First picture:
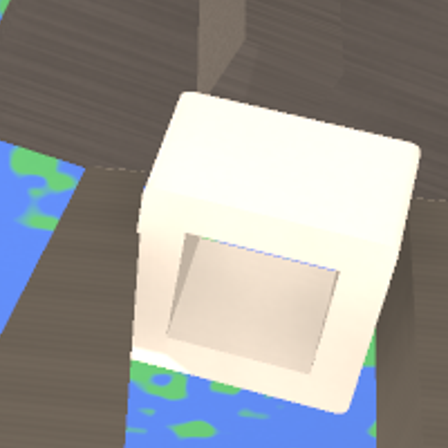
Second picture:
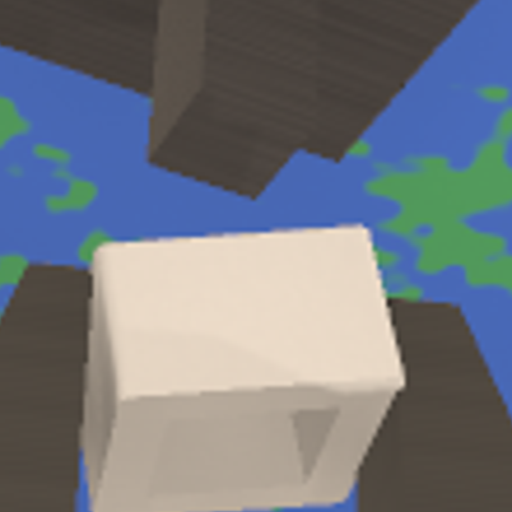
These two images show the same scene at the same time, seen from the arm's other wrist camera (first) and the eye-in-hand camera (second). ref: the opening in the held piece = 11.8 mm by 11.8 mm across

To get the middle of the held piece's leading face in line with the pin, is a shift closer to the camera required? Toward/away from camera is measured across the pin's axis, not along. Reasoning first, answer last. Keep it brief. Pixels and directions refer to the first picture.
The first picture: leading end at (279, 203), pin at (269, 93)
The second picture: leading end at (211, 305), pin at (229, 145)
Let g be the gap along the axis, d the offset away from the first picture's camera, and s the offset to the right in the first picture
s ≈ 0.7 mm
In the first picture it looks 9.1 mm out along the axis: 0.69 g + 0.72 d = 9.1
In the second picture it looks 11.6 mm out along the axis: 0.74 g - 0.67 d + 0.04 s = 11.6
Solving: g = 14.5 mm, d = -1.3 mm
=> no
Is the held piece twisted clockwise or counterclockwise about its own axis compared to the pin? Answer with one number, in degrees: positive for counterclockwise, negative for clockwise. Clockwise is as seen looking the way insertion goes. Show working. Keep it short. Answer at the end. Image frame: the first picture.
Across its leading end, its midline runs from (167, 176) to (395, 232)
Matched to the pin, that would run from (177, 150) to (381, 256)
So it's rolled about 18° counterclockwise
=> 18
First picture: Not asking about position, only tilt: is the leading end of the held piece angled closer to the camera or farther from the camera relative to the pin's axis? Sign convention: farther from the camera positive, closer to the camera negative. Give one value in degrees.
7
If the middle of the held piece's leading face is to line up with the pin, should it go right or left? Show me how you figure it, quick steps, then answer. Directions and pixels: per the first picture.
Leading end at (279, 203), pin at (269, 93)
Gap along the axis ≈ 14.5 mm
Pushed straight on, it lands at (277, 82)
Its miss has a component of 8.3 px right
Scale that way ≈ 11.49 px/mm
Offset = 8.3 / 11.49 = 0.7 mm
=> left
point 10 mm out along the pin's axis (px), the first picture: (270, 175)
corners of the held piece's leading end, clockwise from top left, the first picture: (182, 86), (423, 143), (369, 312), (153, 257)
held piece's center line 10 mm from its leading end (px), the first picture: (255, 285)
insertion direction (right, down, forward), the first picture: [0.10, -0.79, 0.60]
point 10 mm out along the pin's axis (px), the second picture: (223, 247)
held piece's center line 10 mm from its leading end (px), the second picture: (234, 425)
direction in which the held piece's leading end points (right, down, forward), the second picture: [-0.09, -0.89, 0.45]
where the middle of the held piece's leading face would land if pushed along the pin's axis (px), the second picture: (220, 156)
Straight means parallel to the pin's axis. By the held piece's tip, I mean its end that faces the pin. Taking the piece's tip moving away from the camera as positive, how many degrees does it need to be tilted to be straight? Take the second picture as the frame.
6°
